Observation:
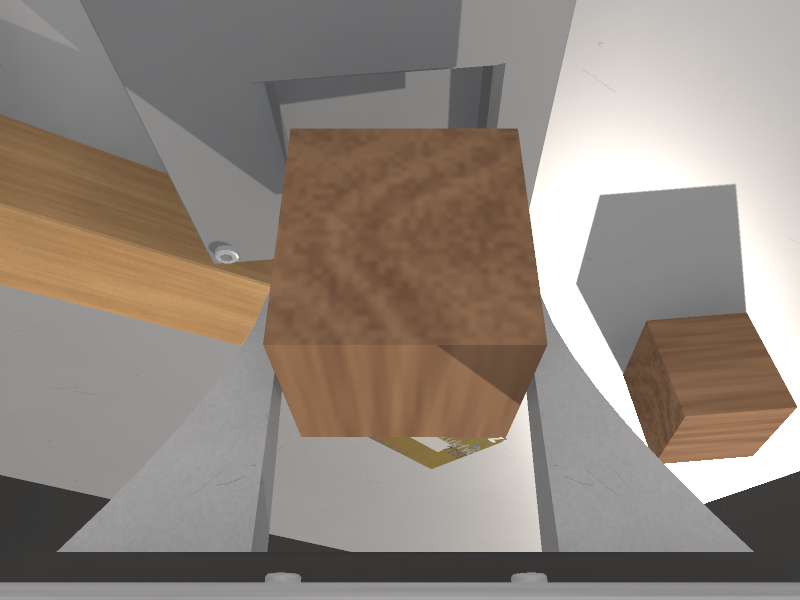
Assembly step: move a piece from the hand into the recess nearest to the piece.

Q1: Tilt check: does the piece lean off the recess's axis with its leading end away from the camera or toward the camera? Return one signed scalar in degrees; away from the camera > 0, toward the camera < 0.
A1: -0.1
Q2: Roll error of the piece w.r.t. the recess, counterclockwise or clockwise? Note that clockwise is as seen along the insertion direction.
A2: Clockwise
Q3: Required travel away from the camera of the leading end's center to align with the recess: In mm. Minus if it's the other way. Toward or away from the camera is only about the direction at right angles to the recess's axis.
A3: -0.4
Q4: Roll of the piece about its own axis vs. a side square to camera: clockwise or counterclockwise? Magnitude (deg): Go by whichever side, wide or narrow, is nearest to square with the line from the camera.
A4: Clockwise, 0.4 deg
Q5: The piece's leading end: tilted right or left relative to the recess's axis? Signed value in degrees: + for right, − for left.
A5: +4.3
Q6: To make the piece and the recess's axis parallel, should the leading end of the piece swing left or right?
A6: Left
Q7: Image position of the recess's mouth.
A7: (385, 162)
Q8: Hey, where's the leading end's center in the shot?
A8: (403, 201)
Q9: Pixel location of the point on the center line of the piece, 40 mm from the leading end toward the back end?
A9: (404, 359)
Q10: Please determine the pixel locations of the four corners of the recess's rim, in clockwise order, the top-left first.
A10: (263, 89), (495, 71), (477, 217), (302, 231)
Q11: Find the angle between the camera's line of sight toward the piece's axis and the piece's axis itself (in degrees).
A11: 50.2 deg
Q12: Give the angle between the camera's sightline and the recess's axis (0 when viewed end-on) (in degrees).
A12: 46.4 deg
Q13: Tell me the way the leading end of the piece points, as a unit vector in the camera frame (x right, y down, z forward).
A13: [0.00, -0.86, 0.52]
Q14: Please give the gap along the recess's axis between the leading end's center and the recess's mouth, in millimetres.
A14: 12.5 mm
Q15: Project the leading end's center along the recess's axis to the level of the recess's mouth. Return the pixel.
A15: (399, 162)
